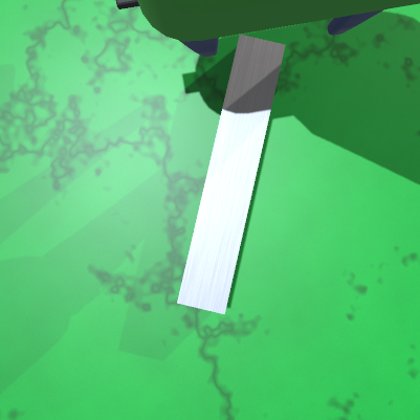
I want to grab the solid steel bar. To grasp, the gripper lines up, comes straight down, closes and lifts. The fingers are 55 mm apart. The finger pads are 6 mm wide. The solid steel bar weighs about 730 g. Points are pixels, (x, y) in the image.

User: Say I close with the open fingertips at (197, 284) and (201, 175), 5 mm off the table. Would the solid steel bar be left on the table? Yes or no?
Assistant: Yes
